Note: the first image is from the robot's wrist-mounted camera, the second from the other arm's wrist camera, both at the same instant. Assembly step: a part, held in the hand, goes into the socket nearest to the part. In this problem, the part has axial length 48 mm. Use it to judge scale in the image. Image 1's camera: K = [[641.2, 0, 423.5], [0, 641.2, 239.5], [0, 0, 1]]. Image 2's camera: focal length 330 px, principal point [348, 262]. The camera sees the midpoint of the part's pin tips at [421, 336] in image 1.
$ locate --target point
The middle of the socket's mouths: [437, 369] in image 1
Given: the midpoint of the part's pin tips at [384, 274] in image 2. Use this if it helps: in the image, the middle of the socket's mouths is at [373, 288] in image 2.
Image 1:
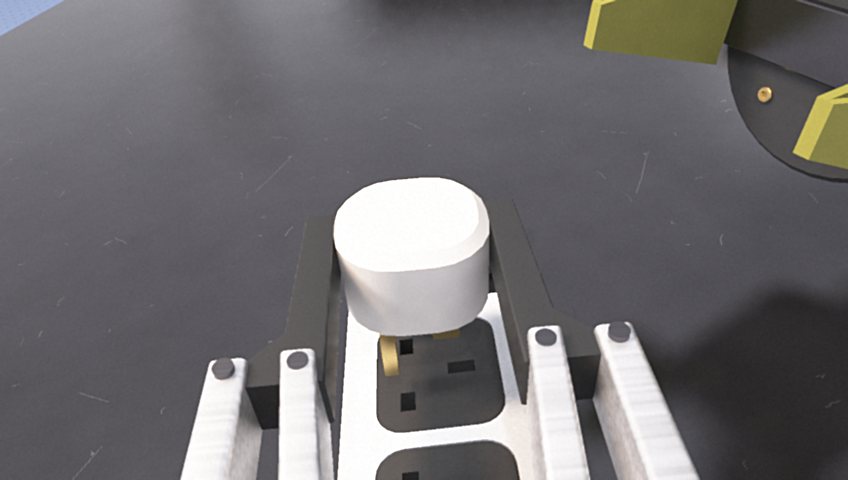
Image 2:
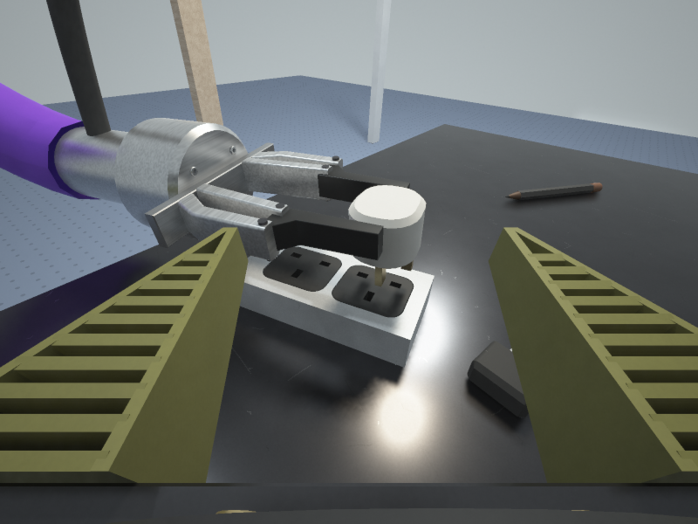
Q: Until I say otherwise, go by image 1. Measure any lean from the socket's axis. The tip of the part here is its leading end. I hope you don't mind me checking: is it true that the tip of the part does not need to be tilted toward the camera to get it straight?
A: No
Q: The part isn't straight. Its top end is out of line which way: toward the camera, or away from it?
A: toward
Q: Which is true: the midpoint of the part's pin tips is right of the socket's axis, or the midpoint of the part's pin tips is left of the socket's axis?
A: Left
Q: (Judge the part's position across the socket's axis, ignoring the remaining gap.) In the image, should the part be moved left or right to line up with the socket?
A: Right
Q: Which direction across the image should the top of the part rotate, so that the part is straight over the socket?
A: Left
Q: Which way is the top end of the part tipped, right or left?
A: It's tipped right.
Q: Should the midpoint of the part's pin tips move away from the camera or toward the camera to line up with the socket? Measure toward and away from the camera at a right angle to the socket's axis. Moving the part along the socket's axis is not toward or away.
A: Toward
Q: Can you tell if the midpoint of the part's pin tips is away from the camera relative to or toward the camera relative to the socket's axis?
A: Away
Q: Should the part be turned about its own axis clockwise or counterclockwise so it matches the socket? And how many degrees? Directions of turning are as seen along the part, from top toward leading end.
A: Clockwise, 1 degree
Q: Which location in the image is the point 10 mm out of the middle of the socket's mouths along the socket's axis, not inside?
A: [433, 347]
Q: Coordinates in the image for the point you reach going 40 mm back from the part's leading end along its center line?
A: [412, 237]
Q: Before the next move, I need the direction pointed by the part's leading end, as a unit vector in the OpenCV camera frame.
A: [0.06, 0.76, 0.65]
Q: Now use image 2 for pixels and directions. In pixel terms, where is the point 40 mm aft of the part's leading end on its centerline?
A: [387, 215]
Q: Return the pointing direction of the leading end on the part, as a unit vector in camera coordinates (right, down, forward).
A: [0.03, 0.78, 0.62]
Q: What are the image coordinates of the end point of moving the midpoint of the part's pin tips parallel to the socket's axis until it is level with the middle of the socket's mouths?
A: [382, 287]
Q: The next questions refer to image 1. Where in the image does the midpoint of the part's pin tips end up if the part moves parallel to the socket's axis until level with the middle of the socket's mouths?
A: [426, 359]
